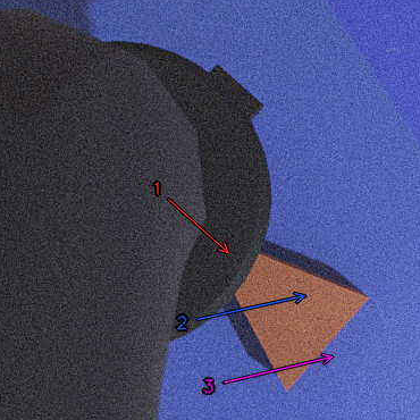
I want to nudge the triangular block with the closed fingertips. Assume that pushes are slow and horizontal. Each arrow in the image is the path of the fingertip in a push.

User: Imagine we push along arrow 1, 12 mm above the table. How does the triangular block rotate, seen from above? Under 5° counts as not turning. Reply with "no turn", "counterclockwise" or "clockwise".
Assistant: no turn
